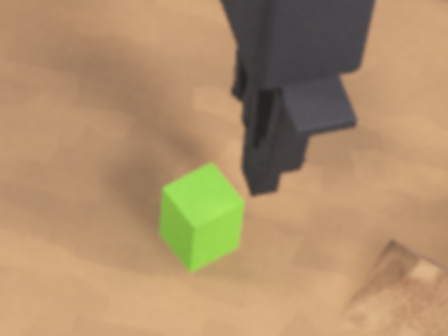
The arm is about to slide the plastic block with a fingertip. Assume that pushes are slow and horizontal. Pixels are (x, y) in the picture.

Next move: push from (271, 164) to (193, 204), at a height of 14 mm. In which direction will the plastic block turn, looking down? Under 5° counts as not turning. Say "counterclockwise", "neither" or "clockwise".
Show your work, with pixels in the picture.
In the picture, it goes mostly left.
The center of mass is at (200, 218). Projected to the push's height, it's at (200, 223).
The push's line passes above the center of mass.
Pushing left, above the center of mass, turns it counterclockwise.
Answer: counterclockwise
